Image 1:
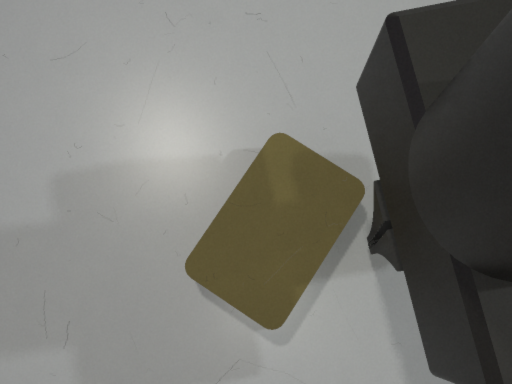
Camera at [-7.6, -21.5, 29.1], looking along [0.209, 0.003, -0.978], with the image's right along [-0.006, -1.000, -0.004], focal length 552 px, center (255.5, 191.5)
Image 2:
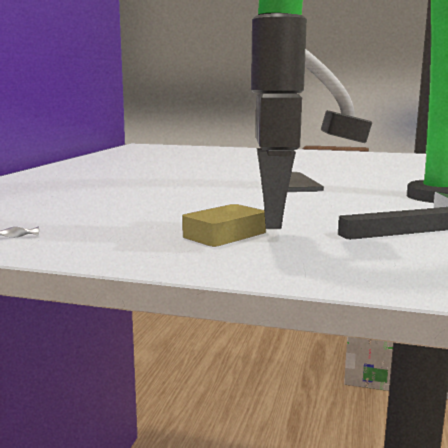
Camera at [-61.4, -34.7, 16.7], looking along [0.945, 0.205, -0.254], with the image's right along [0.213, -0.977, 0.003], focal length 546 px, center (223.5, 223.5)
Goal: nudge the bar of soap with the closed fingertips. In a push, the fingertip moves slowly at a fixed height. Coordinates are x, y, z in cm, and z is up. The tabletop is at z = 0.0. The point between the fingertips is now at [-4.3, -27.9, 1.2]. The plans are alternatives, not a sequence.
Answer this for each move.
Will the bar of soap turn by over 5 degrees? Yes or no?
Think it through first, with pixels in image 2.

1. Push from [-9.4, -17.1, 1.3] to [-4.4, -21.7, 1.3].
Center of mass: [225, 223]
Path: [163, 234] to [217, 224]
The line of the push goes through the center of mass.
That leaves almost no lever to turn it.
Answer: No

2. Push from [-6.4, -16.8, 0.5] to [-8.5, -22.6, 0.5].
Center of mass: [225, 223]
Path: [170, 233] to [217, 242]
Looking along the push, its line passes 4.5 cm right of the center of mass.
Pushing on the right turns it counterclockwise.
Answer: Yes

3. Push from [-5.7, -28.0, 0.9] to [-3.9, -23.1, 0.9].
Center of mass: [225, 223]
Path: [273, 234] to [230, 227]
The line of the push goes through the center of mass.
That leaves almost no lever to turn it.
Answer: No

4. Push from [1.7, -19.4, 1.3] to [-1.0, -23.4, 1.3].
Center of mass: [225, 223]
Path: [210, 211] to [238, 218]
Looking along the push, its line passes 2.8 cm left of the center of mass.
Pushing on the left turns it clockwise.
Answer: Yes

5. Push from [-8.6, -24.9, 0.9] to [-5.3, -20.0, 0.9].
Center of mass: [225, 223]
Path: [239, 240] to [201, 229]
Looking along the push, its line passes 2.7 cm left of the center of mass.
Pushing on the left turns it clockwise.
Answer: Yes

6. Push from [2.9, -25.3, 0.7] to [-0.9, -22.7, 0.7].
Center of mass: [225, 223]
Path: [259, 216] to [233, 222]
Looking along the push, its line passes 1.2 cm right of the center of mass.
Pushing on the right turns it counterclockwise.
Answer: Yes
